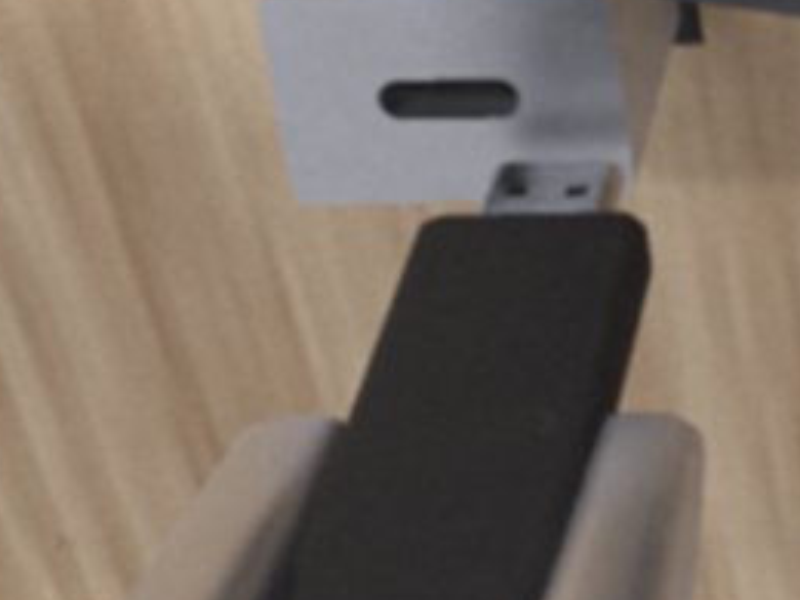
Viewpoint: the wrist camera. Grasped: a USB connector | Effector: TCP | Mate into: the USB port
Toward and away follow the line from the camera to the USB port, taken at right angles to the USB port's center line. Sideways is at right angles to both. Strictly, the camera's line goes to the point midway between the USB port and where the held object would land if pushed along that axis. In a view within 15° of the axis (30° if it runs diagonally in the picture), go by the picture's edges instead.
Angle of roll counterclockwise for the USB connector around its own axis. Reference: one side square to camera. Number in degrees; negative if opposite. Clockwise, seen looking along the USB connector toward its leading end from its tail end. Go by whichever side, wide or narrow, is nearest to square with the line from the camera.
20

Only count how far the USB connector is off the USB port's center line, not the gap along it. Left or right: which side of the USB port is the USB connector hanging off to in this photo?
right

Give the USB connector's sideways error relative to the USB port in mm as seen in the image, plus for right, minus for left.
+7.9 mm

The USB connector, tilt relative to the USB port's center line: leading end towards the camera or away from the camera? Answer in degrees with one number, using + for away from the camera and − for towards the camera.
0

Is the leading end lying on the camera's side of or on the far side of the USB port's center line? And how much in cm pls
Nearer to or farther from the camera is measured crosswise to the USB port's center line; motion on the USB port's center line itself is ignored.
Far side, 0.14 cm

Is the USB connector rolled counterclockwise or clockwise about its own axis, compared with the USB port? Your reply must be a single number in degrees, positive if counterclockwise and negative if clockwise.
0

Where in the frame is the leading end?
(559, 175)

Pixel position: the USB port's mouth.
(449, 99)

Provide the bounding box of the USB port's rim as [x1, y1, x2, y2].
[377, 78, 520, 120]

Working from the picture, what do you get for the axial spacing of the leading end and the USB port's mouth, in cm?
0.22 cm

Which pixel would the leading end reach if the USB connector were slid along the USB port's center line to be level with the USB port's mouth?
(565, 153)

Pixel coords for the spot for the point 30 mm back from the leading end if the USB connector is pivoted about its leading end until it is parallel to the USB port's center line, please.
(453, 517)

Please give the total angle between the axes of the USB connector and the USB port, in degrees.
0 degrees
